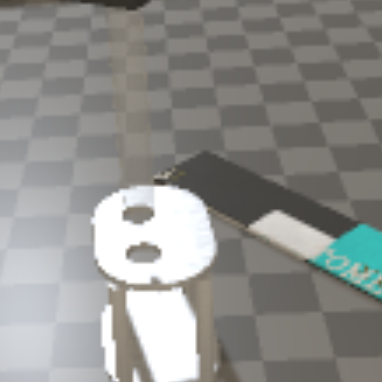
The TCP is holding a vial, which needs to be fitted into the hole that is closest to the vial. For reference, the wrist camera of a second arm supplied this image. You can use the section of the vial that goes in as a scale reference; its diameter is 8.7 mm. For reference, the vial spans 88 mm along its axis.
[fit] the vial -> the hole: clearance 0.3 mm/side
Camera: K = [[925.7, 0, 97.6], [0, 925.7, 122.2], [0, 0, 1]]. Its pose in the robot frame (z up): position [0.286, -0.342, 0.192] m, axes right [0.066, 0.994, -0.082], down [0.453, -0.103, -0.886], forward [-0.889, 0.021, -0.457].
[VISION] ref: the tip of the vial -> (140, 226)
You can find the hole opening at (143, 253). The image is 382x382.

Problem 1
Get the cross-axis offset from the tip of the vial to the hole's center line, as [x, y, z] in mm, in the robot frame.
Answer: [0.2, 0.1, 0.0]

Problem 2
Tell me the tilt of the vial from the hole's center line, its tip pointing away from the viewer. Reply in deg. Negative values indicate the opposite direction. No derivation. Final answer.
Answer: 0

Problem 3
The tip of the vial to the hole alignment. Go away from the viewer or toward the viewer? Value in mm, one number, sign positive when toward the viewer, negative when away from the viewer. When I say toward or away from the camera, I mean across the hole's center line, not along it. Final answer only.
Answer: 0.2

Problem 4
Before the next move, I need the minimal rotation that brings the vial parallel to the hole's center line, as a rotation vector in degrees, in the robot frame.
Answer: [0, 0, 0]

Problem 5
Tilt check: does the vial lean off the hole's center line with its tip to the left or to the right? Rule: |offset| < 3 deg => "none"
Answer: none

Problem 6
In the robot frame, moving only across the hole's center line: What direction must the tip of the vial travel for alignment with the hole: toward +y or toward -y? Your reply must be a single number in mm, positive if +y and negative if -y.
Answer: 0.1
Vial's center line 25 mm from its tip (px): (134, 146)
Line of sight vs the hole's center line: 55 deg
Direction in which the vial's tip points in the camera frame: [0.08, 0.88, 0.46]
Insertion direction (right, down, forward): [0.08, 0.89, 0.46]
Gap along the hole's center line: 8.9 mm
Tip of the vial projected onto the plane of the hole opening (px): (142, 252)
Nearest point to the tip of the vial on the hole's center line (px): (141, 226)
